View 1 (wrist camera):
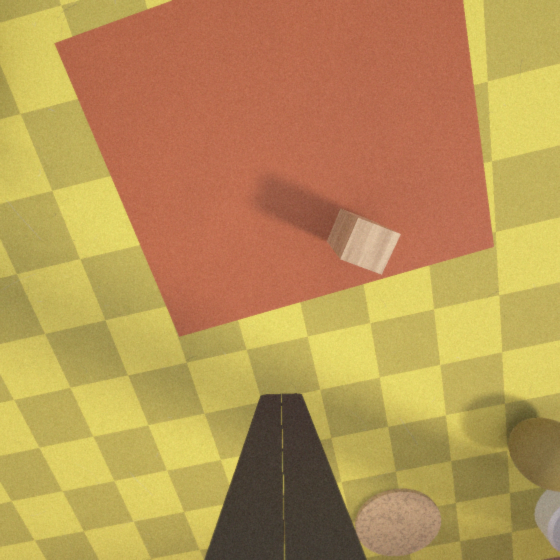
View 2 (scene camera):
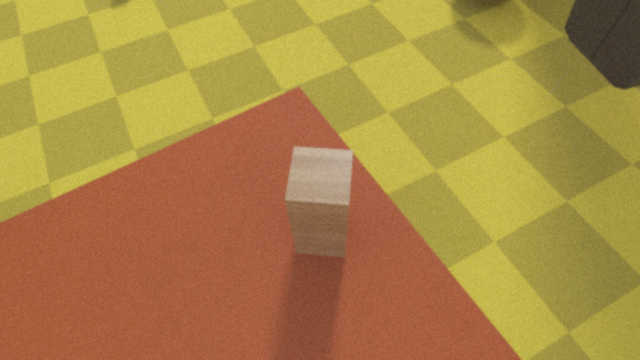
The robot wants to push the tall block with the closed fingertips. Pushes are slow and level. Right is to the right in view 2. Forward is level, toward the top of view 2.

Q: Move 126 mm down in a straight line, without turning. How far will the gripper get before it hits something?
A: All the way
